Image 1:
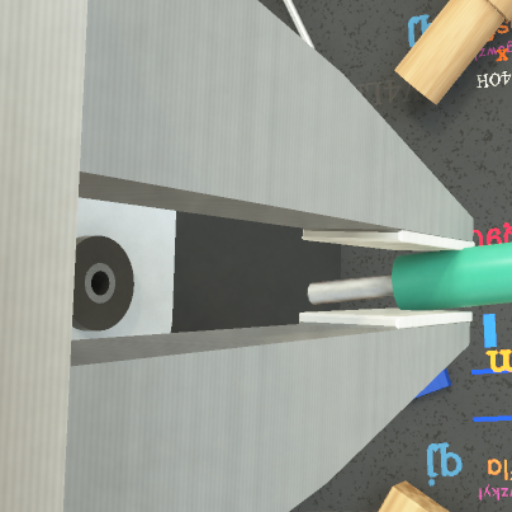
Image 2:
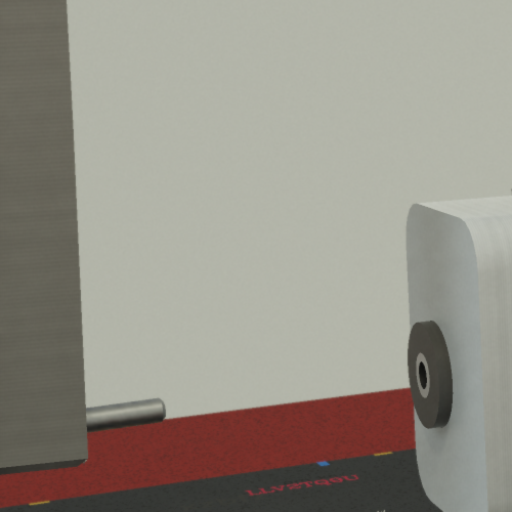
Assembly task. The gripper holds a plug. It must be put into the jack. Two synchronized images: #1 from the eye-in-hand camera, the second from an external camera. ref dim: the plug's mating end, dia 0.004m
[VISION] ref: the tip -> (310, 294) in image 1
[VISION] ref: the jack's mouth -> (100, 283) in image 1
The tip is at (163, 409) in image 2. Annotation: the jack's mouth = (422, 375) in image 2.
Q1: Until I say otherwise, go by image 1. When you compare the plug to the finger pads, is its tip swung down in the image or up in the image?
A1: Down
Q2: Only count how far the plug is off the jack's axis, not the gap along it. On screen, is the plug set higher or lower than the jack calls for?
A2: lower
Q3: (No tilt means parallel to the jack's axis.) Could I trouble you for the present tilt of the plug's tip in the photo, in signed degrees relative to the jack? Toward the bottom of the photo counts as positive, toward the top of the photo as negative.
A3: +5°
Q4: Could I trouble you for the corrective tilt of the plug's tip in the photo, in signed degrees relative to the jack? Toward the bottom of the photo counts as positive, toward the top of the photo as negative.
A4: -5°
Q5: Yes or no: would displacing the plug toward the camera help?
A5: Yes
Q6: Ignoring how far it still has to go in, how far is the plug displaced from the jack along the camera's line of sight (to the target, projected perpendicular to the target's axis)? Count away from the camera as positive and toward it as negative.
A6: +1 mm
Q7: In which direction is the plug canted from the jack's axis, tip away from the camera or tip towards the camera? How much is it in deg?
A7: 1° towards
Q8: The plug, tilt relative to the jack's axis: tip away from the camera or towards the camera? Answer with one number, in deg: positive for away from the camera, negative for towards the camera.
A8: -1
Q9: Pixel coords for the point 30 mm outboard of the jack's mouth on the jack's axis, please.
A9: (239, 281)
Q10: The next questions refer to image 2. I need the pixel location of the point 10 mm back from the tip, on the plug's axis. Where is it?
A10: (102, 418)
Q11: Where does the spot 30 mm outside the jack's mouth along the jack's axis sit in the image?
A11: (248, 395)
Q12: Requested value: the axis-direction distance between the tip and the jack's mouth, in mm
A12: 44
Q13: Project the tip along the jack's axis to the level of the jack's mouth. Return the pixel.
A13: (419, 380)
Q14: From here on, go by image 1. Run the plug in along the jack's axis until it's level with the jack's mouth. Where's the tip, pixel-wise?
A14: (104, 296)
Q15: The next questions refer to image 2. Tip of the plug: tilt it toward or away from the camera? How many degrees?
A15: Toward, 5°
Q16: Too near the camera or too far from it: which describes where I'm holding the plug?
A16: Too far from it.
